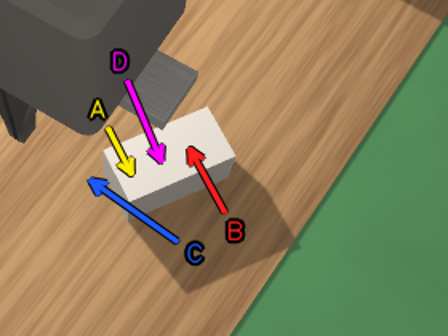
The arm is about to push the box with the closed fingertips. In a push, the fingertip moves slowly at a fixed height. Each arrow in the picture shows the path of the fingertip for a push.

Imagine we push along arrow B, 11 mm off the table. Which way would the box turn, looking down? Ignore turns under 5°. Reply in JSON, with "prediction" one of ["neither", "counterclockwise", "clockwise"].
{"prediction": "counterclockwise"}

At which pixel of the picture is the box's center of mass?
[167, 164]

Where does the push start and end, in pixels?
From [224, 211] to [190, 149]
